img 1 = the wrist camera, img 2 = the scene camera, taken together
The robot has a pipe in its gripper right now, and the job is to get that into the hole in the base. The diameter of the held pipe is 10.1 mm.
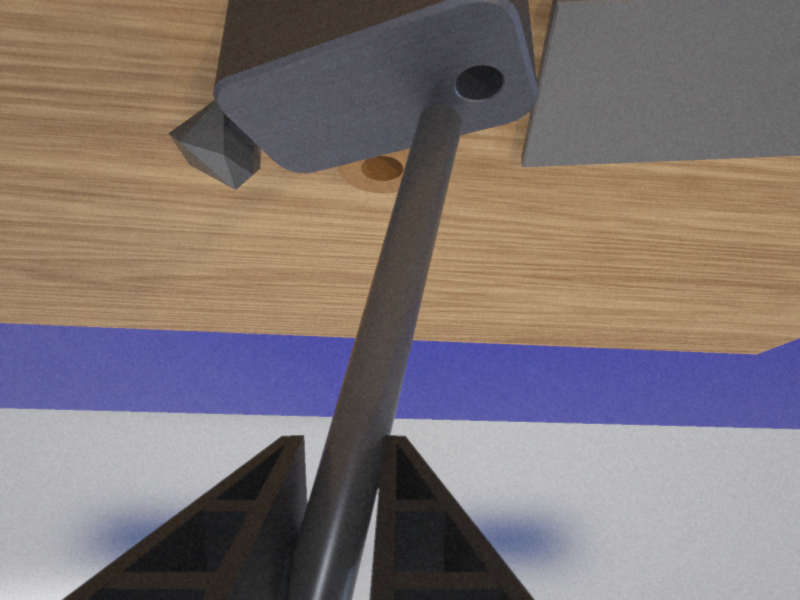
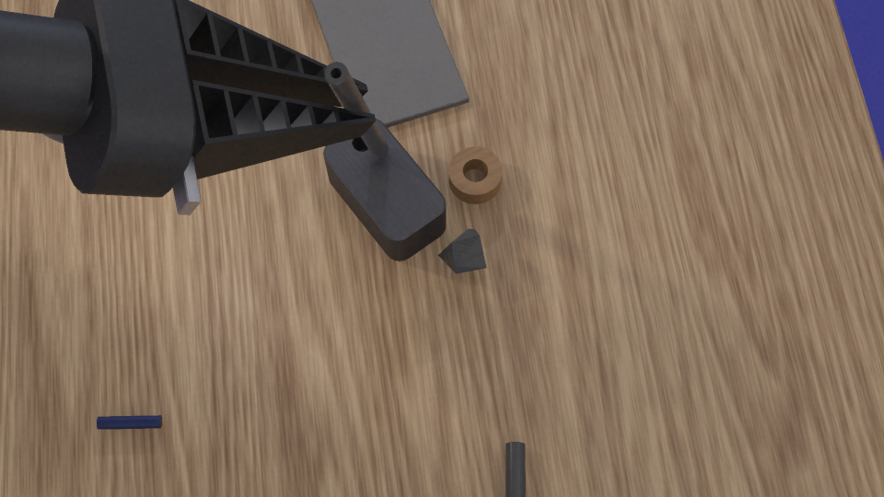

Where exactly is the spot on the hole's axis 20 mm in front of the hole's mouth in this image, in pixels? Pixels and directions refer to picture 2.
(359, 124)
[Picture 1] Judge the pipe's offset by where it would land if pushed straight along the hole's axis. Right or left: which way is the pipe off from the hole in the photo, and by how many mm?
Left, 9 mm
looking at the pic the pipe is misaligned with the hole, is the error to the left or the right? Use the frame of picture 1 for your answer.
to the left
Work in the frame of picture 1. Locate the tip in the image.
(440, 122)
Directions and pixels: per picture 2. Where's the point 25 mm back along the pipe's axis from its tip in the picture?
(373, 137)
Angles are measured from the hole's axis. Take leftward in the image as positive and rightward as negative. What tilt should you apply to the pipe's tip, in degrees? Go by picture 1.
11°
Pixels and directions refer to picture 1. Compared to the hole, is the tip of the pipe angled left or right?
Right.
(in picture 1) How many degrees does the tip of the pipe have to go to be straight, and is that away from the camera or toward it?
9°, toward the camera
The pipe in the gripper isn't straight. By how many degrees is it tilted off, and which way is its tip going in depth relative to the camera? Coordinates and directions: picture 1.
9°, tip away from the camera
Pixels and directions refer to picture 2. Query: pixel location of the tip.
(379, 148)
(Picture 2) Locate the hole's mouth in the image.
(362, 142)
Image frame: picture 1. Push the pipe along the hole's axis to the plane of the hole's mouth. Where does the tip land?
(440, 109)
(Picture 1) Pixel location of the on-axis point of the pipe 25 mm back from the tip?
(418, 207)
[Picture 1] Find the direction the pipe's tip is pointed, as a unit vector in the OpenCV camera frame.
[0.22, -0.86, 0.47]
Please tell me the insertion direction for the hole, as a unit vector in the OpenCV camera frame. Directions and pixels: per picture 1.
[0.01, -0.93, 0.36]
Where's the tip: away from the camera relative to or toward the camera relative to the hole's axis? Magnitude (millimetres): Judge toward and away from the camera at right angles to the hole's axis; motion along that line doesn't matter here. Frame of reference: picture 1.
7 mm away
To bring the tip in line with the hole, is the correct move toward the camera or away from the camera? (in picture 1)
Toward
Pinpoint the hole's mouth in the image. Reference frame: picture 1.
(479, 84)
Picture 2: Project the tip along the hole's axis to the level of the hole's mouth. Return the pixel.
(379, 151)
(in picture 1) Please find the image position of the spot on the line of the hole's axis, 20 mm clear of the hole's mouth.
(483, 162)
